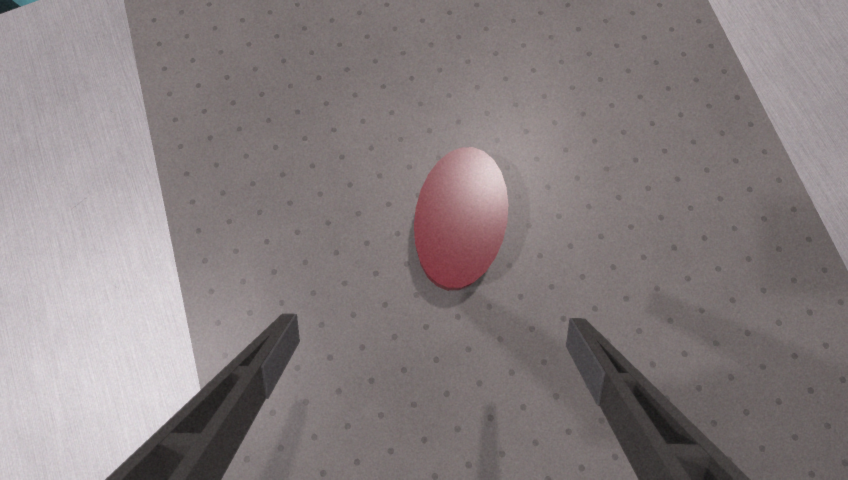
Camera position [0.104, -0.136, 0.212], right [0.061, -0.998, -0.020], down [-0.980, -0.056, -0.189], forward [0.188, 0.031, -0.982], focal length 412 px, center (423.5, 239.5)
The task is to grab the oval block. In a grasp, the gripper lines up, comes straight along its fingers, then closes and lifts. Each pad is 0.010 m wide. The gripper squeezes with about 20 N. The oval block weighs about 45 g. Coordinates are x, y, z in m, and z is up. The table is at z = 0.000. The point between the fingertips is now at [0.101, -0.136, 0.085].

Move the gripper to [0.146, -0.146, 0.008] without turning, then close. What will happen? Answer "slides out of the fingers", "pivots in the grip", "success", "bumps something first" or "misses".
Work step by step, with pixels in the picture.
Open fingertips: [376, 236] and [536, 238]
Their height above the table: 0.008 m
Way in: clear.
The fingers overlap it by 0.018 m from their tips.
Width at the pads: 0.043 m
Once gripped, the pads press on it about 5° from head-on.
Weight: about 45 g
Center of mass: [459, 220]
The pads can hold that.
Answer: success
